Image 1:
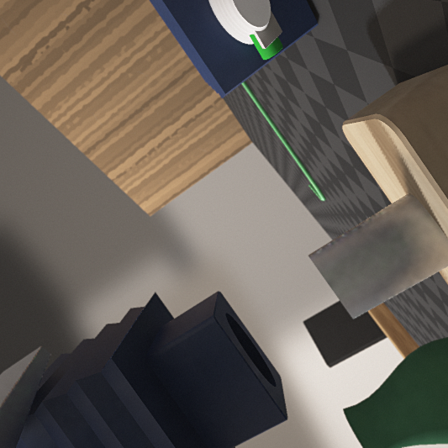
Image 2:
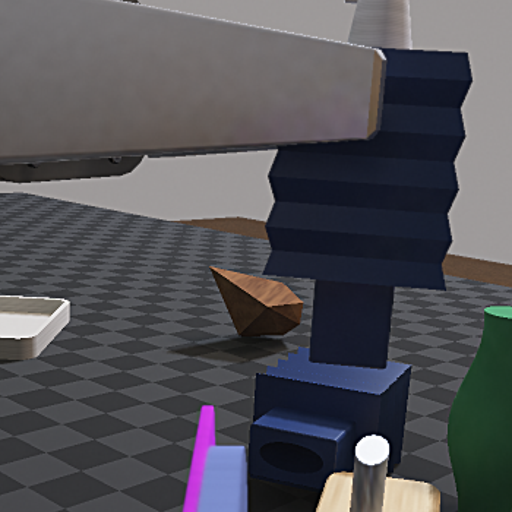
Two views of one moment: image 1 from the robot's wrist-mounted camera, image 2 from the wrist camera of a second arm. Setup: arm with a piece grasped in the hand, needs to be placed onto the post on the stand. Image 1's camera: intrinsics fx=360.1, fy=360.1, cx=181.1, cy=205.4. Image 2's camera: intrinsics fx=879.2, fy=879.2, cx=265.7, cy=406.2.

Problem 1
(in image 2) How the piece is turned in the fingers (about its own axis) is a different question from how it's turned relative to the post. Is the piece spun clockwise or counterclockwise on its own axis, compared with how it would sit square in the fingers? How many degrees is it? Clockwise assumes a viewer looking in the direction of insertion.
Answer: counterclockwise, 16°
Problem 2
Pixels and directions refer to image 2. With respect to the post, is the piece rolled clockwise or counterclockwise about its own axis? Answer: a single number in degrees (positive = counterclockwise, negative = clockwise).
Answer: 2
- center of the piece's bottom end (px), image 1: x=250, y=349
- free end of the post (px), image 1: x=330, y=287
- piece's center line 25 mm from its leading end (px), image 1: x=171, y=395
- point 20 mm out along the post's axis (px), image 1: x=263, y=326
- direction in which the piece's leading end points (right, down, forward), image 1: [0.80, -0.57, -0.21]
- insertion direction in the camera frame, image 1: [0.80, -0.57, -0.21]
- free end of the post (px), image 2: x=372, y=449
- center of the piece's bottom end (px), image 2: x=351, y=349
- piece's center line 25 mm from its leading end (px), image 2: x=361, y=244
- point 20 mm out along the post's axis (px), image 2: x=380, y=371
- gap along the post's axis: 24.4 mm
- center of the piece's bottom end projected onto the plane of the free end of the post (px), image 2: x=342, y=445
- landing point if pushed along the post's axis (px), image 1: x=338, y=298
